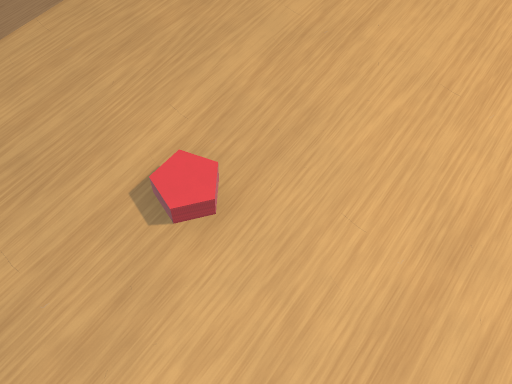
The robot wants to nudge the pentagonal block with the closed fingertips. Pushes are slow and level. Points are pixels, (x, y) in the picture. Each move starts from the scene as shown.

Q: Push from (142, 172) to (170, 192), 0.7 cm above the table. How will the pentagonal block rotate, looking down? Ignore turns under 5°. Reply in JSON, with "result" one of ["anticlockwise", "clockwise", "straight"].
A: {"result": "anticlockwise"}

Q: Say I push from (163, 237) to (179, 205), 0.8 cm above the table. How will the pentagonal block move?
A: It slides along with almost no turn.

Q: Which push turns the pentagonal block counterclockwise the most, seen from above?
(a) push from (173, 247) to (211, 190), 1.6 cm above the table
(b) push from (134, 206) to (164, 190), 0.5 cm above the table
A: (a)

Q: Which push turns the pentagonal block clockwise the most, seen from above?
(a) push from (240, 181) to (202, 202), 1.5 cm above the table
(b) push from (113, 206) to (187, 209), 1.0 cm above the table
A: (a)
